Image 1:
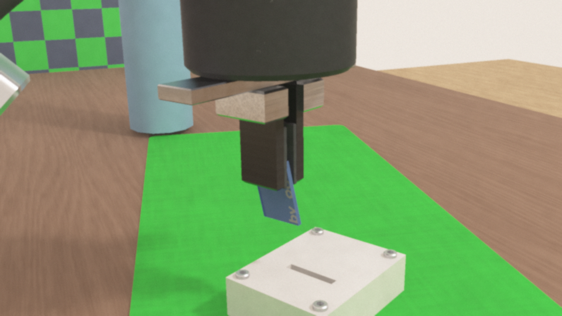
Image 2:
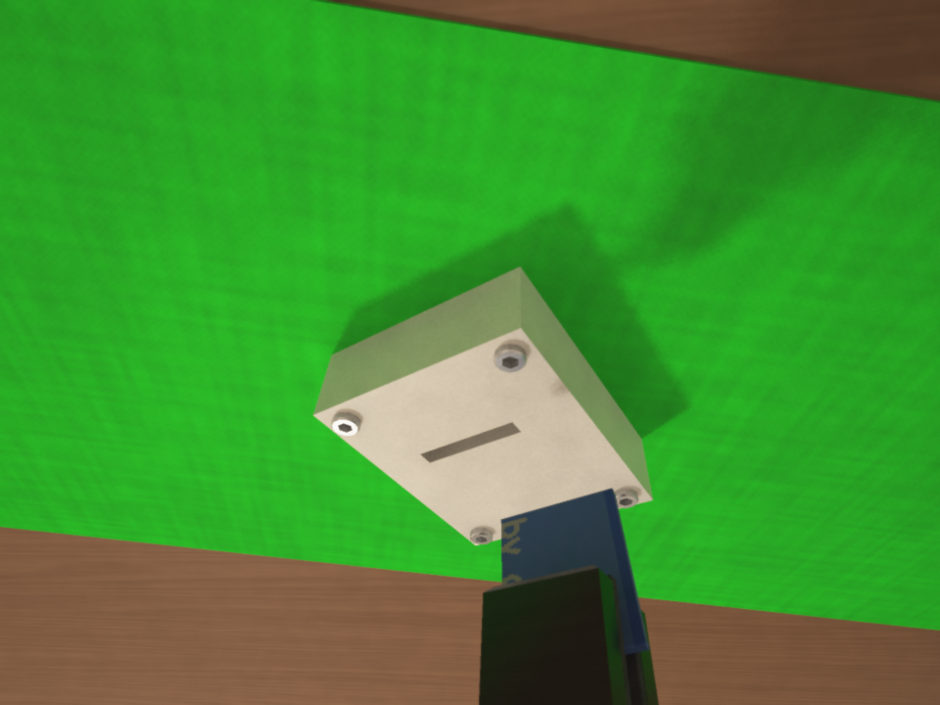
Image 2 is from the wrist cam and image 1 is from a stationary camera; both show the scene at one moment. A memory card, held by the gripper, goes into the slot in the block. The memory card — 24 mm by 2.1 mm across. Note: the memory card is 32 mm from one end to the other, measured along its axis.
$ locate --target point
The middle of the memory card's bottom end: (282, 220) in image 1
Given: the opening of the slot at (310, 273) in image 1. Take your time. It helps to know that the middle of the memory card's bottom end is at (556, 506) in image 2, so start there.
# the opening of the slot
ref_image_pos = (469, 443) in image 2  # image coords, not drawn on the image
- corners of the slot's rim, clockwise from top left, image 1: (285, 267), (291, 264), (336, 280), (331, 284)
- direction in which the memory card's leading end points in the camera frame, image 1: [0.19, 0.92, 0.33]
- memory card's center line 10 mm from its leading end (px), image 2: (561, 547)
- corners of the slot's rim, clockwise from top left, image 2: (420, 454), (512, 422), (521, 431), (429, 462)
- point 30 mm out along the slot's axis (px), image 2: (461, 564)
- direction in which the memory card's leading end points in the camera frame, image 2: [0.03, -0.57, 0.82]
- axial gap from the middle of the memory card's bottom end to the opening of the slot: 20.1 mm
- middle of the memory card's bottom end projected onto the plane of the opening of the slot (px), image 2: (552, 428)
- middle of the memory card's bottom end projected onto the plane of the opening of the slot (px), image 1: (282, 258)
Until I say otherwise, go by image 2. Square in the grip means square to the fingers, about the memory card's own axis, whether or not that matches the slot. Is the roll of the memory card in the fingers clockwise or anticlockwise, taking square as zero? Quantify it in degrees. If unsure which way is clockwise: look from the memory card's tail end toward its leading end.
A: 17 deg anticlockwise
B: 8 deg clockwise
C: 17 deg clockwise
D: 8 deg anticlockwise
B
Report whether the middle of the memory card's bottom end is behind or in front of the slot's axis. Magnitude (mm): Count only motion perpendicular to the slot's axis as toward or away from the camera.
in front, 6.4 mm
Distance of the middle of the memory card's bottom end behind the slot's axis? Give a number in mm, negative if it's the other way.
-6.4
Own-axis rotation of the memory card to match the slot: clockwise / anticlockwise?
anticlockwise
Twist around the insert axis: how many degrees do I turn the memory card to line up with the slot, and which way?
7°, counterclockwise
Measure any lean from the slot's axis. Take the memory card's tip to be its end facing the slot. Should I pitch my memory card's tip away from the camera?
No.
